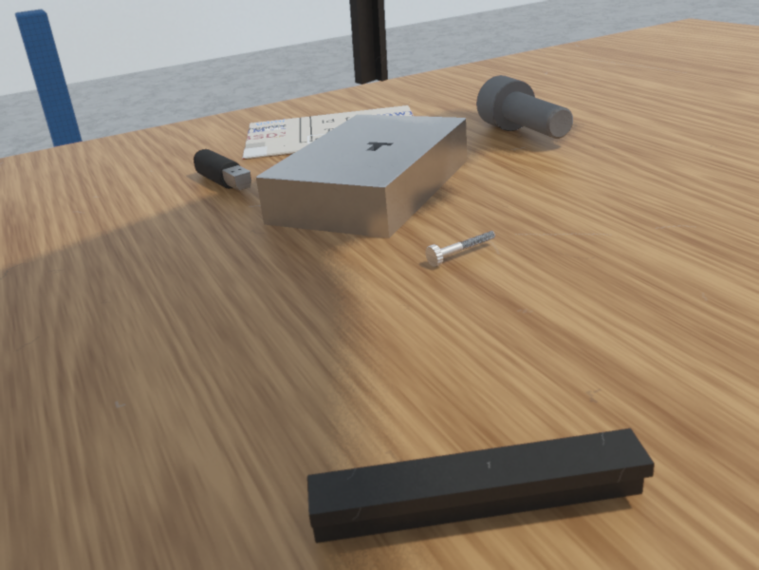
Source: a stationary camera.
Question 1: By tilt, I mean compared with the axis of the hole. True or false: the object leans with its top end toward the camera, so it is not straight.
True

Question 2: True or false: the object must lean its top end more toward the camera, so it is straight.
False

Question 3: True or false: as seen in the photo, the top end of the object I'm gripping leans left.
False

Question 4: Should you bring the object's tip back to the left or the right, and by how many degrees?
The right, 1.7°

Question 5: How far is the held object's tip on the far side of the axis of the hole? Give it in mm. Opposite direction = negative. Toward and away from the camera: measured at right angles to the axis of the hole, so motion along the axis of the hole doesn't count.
-1

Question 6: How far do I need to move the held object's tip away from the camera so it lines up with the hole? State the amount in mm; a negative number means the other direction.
1

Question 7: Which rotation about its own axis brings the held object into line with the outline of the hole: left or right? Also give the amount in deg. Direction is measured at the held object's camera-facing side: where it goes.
right, 21.6°

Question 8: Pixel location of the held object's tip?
(368, 80)

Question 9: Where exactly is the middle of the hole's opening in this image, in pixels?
(376, 146)

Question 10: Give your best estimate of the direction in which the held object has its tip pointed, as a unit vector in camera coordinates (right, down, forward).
[0.06, 0.85, 0.52]
